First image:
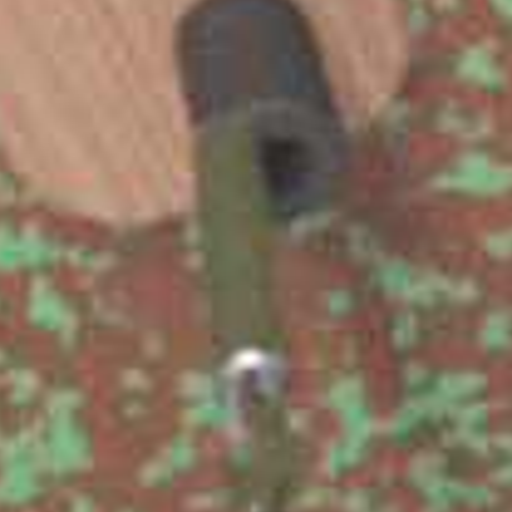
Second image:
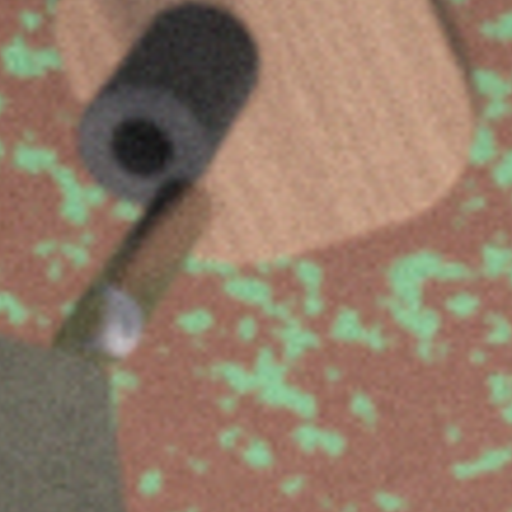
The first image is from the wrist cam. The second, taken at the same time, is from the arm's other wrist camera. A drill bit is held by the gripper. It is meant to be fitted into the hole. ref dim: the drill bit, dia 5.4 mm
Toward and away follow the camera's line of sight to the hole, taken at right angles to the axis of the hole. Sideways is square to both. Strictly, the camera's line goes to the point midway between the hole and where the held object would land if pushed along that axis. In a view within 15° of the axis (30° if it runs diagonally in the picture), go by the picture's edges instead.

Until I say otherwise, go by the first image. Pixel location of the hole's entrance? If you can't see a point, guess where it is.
(275, 167)

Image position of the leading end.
(225, 138)

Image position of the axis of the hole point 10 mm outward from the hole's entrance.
(294, 242)

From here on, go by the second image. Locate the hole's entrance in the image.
(141, 147)

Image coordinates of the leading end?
(184, 206)

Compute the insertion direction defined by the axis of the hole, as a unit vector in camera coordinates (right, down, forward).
[0.20, -0.36, 0.91]

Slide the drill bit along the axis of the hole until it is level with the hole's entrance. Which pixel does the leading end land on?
(189, 196)

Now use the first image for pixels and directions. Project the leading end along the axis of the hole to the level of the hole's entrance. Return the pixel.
(222, 125)

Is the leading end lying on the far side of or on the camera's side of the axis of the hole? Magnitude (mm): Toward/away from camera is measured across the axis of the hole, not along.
Camera's side, 4.9 mm

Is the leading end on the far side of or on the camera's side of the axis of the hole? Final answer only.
Camera's side

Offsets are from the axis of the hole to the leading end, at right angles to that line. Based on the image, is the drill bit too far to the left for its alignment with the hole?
Yes

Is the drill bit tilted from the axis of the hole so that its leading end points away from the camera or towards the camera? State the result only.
Towards

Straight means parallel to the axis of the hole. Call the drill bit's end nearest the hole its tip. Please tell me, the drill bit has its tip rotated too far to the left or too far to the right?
Too far to the right.

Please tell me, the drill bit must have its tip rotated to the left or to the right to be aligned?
To the left.

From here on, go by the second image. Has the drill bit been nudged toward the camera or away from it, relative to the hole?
Away from it

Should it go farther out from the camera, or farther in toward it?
Farther in toward the camera, 1.5 mm.
